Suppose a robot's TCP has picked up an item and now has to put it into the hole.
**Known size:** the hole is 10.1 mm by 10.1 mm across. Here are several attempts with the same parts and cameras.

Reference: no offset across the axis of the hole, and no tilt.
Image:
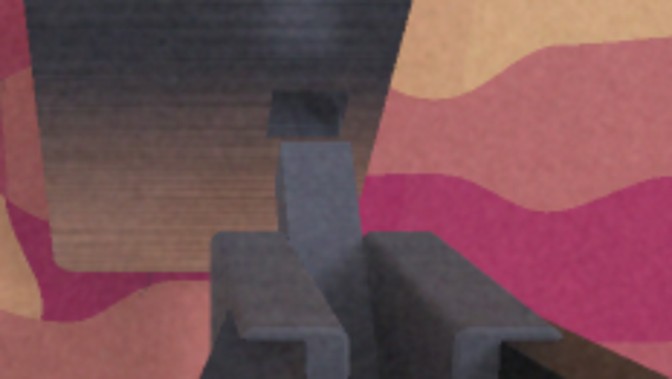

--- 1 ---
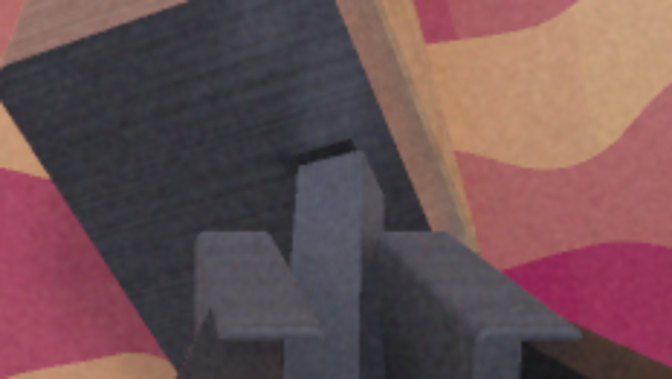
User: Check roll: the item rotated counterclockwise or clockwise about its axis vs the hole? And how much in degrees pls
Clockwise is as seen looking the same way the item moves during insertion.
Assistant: 0°

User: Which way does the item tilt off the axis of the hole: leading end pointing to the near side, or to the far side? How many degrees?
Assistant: Near side, 3°

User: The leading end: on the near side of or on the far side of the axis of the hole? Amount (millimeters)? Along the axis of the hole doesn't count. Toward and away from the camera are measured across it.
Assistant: Near side, 0.1 mm
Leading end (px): (341,181)
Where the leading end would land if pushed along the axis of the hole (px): (341,176)
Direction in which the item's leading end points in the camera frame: [0.14, -0.69, 0.71]

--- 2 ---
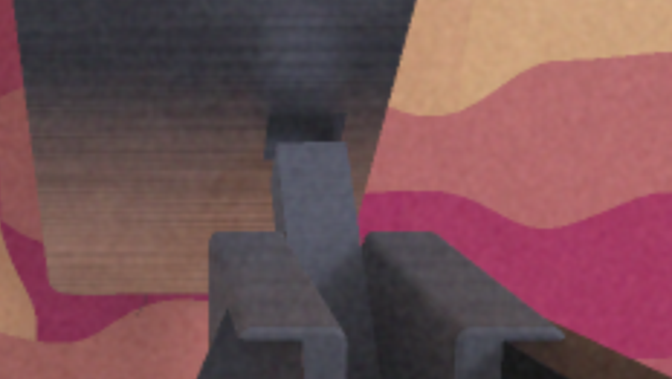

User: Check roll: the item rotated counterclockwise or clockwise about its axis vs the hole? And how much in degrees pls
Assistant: 0°

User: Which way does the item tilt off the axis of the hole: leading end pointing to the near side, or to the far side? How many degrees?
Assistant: 0°

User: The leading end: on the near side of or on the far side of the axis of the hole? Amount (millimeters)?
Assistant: Near side, 0.2 mm
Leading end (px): (307,163)
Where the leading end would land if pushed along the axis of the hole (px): (304,136)
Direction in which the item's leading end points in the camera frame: [-0.02, -0.83, 0.56]

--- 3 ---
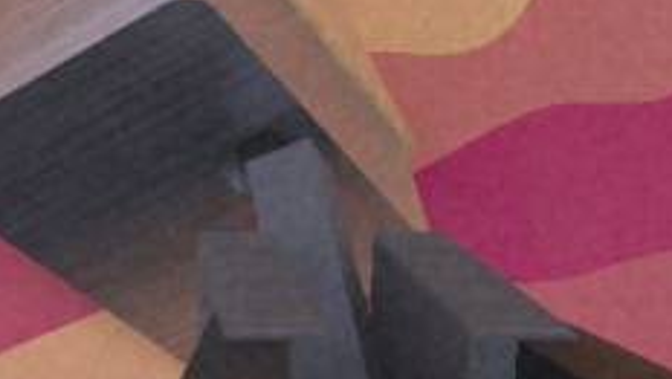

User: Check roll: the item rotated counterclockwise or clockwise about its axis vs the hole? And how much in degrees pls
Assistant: Clockwise, 6°

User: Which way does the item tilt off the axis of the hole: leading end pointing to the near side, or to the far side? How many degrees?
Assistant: 0°

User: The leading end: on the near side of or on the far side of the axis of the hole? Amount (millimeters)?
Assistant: Near side, 0.9 mm
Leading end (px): (290,168)
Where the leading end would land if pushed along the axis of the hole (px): (286,151)
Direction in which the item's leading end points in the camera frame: [-0.10, -0.79, 0.60]

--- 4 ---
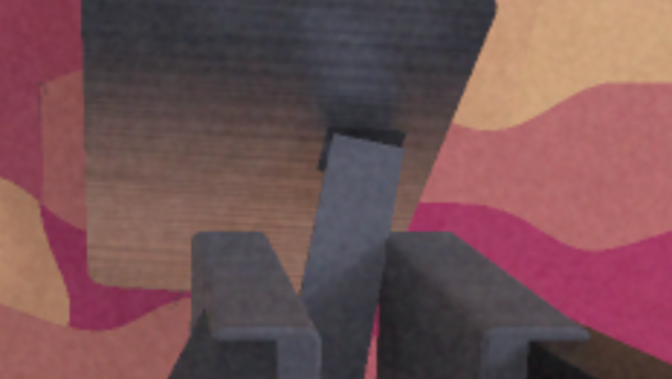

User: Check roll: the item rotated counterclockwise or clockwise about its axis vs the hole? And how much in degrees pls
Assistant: Counterclockwise, 2°

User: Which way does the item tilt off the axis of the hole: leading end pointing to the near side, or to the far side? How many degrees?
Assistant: Near side, 3°

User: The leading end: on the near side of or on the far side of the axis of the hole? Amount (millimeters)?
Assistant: Near side, 2.3 mm
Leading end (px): (363,158)
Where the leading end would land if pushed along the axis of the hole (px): (362,141)
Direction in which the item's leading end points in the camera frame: [0.24, -0.87, 0.43]

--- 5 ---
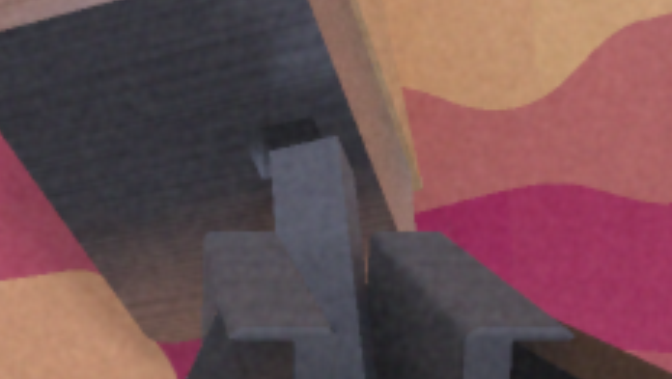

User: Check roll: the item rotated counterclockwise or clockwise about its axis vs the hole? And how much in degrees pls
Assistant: Clockwise, 1°

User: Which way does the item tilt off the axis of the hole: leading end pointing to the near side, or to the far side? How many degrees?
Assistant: Near side, 5°

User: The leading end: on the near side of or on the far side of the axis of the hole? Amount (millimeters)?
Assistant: Near side, 2.9 mm
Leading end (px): (312,162)
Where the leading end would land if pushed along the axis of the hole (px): (311,134)
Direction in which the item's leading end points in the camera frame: [0.00, -0.83, 0.55]

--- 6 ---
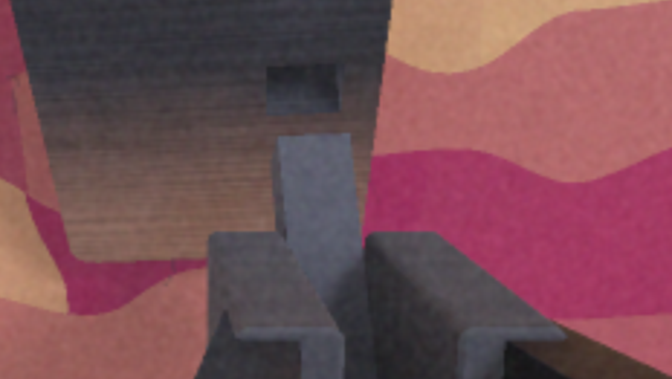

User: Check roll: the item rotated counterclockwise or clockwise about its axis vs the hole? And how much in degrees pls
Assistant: Clockwise, 5°

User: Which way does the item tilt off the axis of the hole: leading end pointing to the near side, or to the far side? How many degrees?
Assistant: Near side, 14°

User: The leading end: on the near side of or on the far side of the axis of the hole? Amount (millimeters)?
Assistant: Near side, 2.0 mm
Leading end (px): (308,149)
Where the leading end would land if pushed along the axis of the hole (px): (302,80)
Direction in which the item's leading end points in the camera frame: [-0.04, -0.94, 0.34]

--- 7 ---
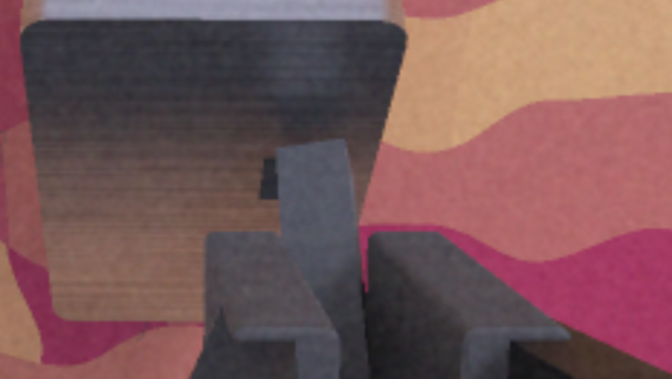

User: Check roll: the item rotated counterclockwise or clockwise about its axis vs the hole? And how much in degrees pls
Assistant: Counterclockwise, 15°

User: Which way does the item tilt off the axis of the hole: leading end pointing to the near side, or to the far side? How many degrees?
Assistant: 0°

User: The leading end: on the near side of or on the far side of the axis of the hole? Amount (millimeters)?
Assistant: Near side, 8.7 mm
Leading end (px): (315,163)
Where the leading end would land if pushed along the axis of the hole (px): (312,139)
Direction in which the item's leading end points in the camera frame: [0.02, -0.83, 0.56]
